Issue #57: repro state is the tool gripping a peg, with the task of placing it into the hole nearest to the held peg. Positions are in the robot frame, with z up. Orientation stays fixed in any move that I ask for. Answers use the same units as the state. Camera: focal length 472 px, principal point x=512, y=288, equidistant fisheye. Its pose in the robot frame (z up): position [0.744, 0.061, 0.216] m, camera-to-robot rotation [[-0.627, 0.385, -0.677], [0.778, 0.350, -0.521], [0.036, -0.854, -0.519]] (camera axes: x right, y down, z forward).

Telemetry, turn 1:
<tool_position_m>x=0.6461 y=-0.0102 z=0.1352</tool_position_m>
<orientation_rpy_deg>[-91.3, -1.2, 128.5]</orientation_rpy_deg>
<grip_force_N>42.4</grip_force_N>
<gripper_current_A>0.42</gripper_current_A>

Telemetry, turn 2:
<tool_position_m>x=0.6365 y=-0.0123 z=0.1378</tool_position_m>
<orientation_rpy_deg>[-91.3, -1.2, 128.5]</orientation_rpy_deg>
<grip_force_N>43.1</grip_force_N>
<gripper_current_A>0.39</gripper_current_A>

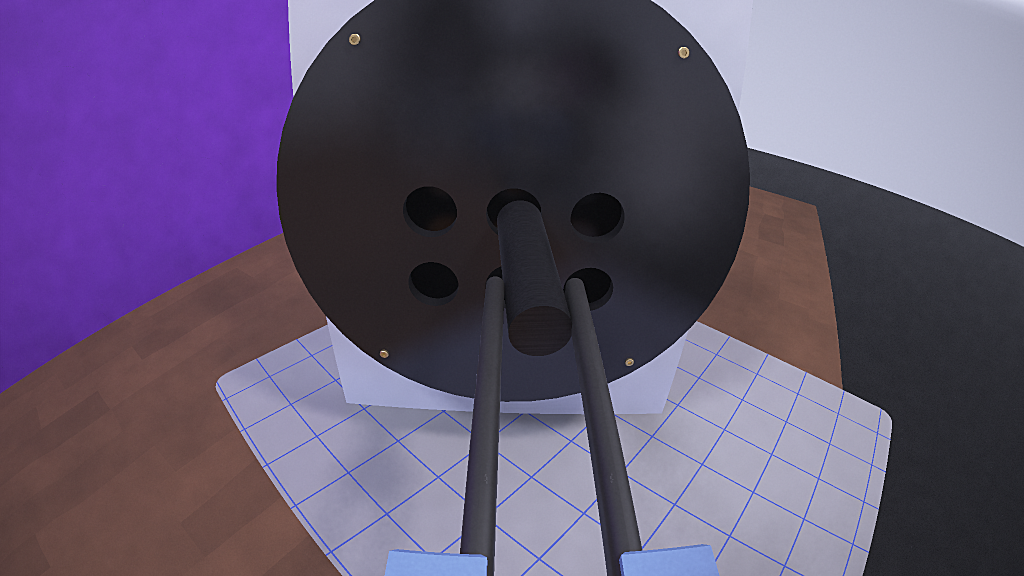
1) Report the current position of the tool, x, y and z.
x=0.6365 y=-0.0123 z=0.1378

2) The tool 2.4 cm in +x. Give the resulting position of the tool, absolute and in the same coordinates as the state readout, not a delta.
x=0.6605 y=-0.0123 z=0.1378

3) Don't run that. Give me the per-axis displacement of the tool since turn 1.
x=-0.0096 y=-0.0021 z=0.0026
